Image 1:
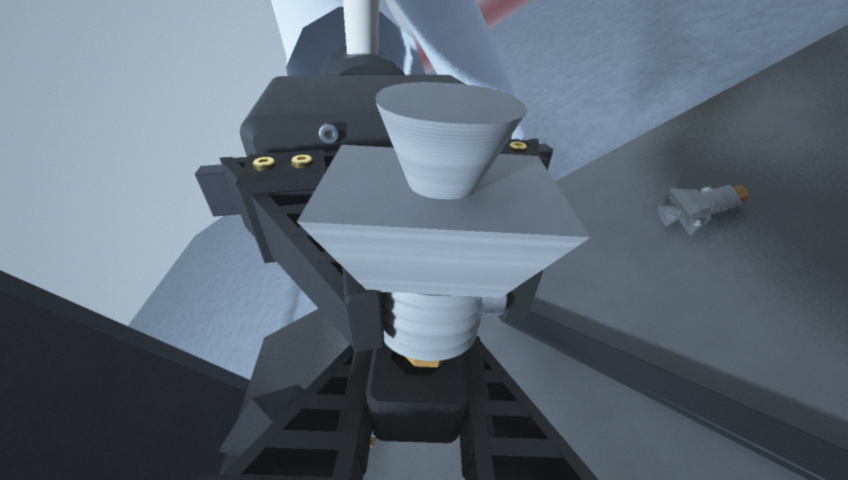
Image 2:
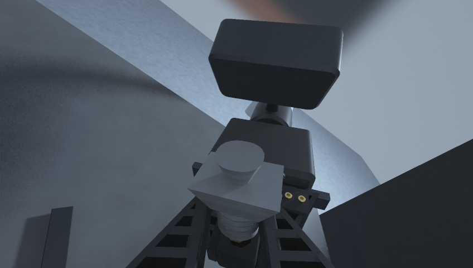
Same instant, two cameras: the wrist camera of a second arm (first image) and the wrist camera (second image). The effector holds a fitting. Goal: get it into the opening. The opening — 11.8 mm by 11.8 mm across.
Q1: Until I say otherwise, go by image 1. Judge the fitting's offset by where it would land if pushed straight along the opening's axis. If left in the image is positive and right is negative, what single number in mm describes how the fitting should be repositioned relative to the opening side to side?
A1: +1 mm
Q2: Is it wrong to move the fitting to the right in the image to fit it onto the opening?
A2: Yes
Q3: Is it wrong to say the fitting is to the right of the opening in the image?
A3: No
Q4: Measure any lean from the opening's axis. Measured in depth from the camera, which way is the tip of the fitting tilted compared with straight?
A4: Away from the camera
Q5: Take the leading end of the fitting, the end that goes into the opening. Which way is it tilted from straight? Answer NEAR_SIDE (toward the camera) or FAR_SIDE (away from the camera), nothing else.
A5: FAR_SIDE
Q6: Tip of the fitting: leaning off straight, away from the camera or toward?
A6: Away
